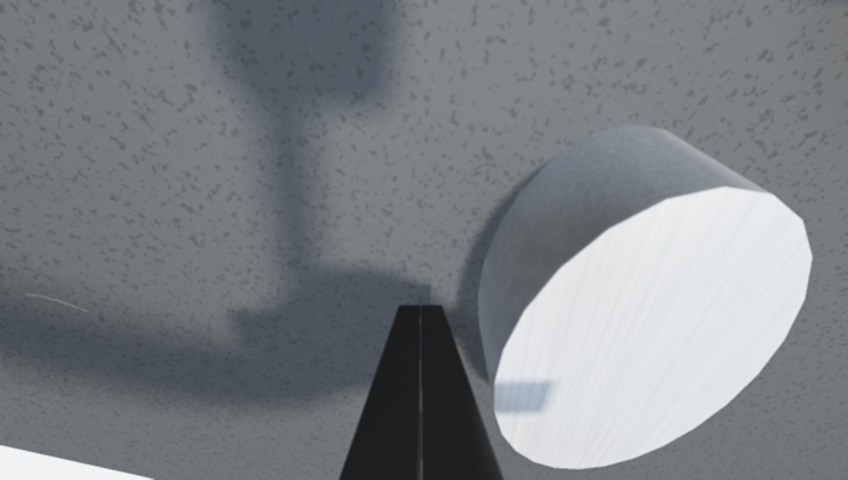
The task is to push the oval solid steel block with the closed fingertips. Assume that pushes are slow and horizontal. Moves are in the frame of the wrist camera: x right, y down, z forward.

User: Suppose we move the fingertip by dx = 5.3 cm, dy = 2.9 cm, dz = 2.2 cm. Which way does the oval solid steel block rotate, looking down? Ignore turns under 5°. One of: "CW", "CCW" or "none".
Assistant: CCW

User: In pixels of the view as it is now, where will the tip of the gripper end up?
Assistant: [544, 370]

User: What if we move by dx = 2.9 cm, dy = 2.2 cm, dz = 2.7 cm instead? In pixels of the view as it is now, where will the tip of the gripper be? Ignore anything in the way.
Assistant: [486, 351]
